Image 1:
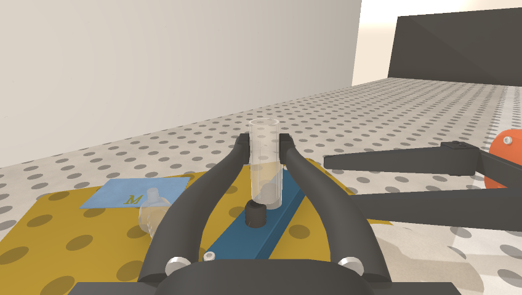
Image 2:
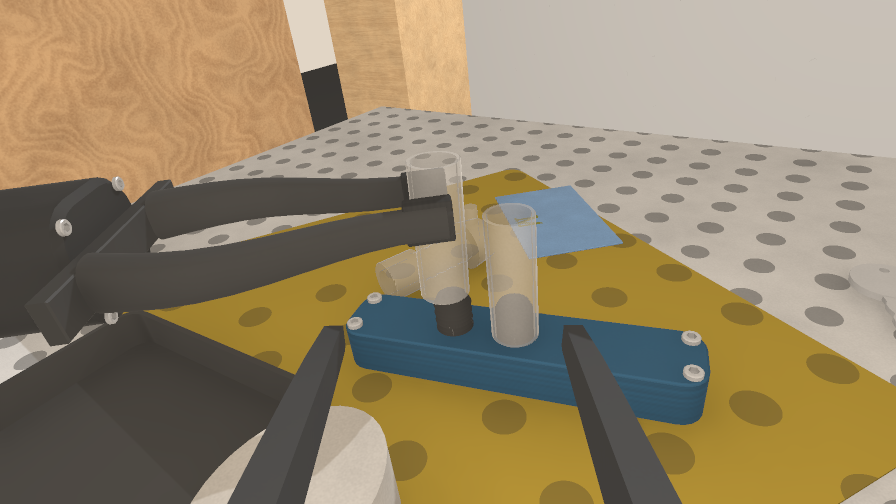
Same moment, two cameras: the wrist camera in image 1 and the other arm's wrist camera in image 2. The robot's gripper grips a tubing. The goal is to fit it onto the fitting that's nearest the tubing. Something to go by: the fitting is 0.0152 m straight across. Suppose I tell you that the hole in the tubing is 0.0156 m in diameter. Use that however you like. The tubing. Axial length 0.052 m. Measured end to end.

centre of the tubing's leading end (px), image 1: [265, 197]
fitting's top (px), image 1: [255, 203]
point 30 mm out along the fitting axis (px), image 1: [254, 163]
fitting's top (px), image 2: [451, 295]
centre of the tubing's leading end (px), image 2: [445, 291]
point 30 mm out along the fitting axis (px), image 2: [443, 227]
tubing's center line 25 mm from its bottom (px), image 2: [439, 231]
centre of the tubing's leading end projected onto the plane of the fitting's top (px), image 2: [447, 305]
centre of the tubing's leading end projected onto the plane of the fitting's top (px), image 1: [265, 205]

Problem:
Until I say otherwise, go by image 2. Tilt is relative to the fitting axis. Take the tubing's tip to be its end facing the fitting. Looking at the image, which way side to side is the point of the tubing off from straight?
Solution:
Left

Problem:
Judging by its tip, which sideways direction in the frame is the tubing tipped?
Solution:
Left

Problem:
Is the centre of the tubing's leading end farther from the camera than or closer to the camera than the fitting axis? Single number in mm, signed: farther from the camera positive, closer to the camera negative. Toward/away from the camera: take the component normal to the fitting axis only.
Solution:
-6.8

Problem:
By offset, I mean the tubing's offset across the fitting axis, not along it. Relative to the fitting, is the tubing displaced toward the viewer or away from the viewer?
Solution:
Toward the viewer

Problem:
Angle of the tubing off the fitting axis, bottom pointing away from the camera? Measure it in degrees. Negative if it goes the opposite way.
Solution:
-1

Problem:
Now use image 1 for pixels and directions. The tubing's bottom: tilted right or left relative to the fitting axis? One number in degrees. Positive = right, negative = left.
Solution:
+1

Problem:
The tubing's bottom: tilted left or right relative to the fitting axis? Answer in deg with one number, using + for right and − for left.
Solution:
+1
